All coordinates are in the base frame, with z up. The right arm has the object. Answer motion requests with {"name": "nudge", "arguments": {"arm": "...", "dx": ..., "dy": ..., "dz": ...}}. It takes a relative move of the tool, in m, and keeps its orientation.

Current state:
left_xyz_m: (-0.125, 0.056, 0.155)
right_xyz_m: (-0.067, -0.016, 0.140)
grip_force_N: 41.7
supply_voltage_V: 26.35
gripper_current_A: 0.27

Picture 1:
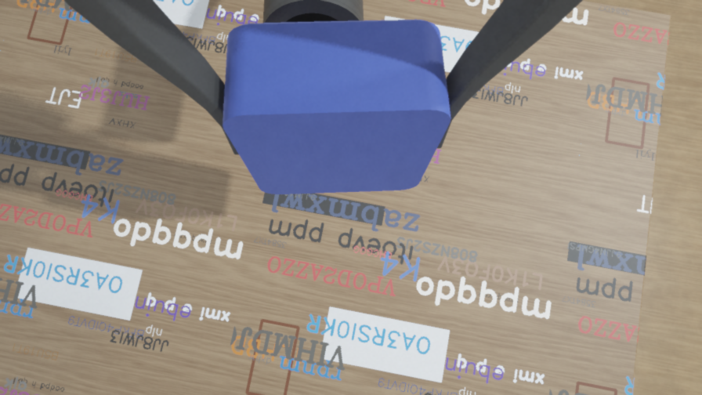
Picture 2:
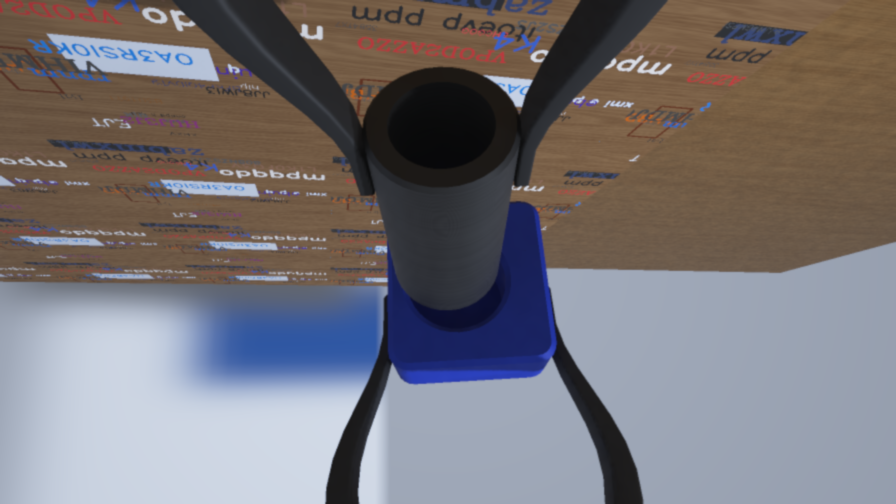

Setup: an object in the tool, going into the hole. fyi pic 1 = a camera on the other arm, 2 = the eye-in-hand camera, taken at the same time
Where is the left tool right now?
(-0.125, 0.056, 0.155)
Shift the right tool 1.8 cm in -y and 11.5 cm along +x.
{"name": "nudge", "arguments": {"arm": "right", "dx": 0.115, "dy": -0.018, "dz": 0.000}}
